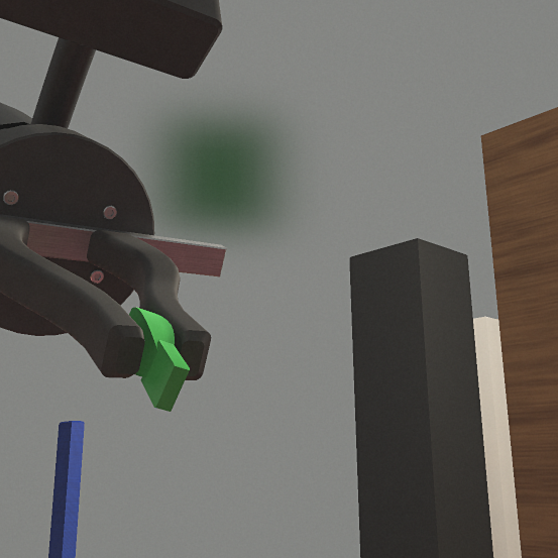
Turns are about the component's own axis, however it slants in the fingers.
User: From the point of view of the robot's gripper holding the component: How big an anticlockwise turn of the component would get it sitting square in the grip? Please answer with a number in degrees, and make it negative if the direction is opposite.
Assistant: -11
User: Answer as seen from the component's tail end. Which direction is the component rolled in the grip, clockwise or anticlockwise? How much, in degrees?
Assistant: anticlockwise, 11 deg
